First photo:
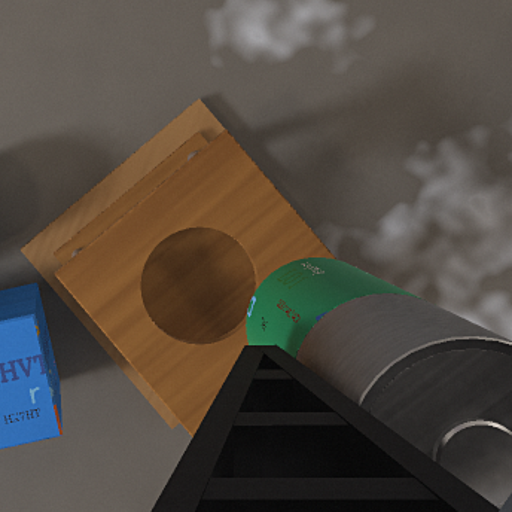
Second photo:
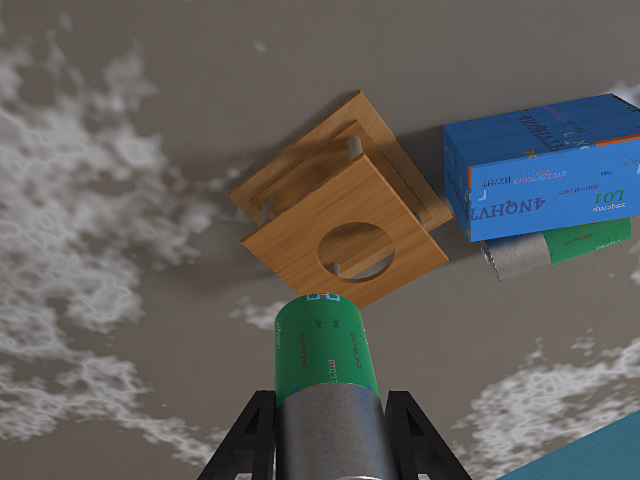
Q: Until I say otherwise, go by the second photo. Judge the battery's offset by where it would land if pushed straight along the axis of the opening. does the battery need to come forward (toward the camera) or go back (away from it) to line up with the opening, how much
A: back, 1.3 mm

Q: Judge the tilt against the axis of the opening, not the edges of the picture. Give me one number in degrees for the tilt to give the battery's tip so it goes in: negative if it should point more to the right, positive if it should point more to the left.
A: -5°

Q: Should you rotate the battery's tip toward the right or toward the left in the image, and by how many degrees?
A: Toward the right, 5°

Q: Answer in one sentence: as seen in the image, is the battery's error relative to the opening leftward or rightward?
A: Its error is leftward.

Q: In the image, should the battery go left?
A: No
